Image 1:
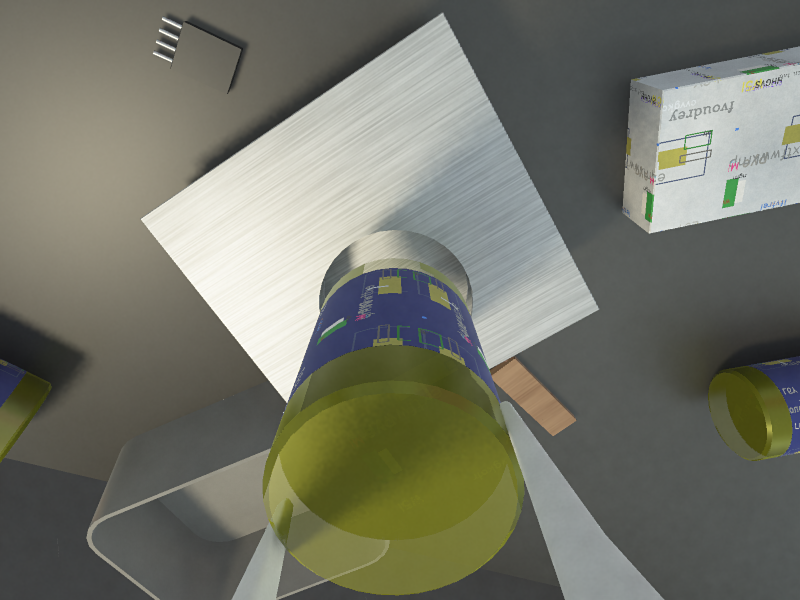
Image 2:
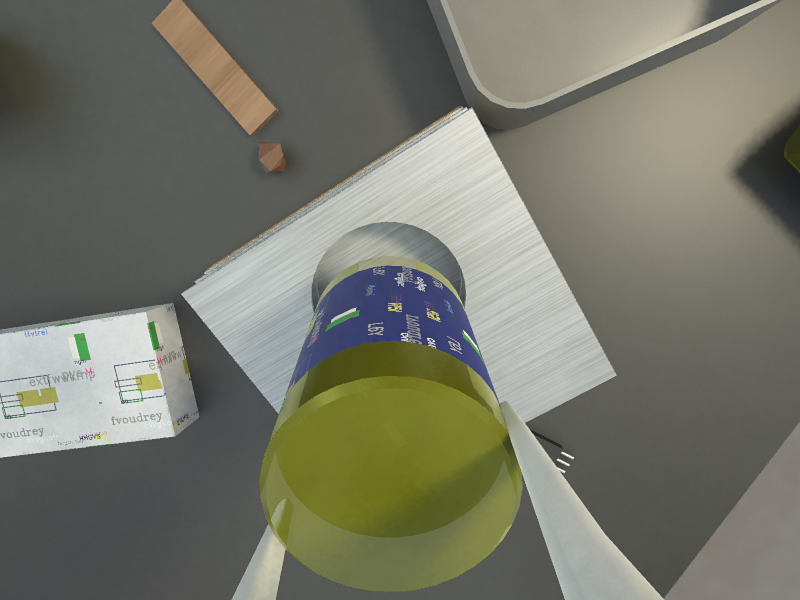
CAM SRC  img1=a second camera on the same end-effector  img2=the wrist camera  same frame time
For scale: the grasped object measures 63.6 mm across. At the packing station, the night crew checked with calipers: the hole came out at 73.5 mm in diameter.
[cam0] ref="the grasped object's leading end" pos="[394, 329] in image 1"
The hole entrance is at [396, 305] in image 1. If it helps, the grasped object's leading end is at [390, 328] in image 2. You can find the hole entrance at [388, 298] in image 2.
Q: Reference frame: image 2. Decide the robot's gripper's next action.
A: It's lined up and straight, so guide it straight in.
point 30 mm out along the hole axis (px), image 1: [396, 330]
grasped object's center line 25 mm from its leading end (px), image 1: [394, 356]
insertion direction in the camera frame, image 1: [-0.01, -0.34, 0.94]
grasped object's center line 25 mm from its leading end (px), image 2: [390, 354]
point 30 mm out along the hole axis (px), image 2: [388, 322]
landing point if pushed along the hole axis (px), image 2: [390, 301]
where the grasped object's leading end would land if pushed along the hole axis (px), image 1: [394, 302]
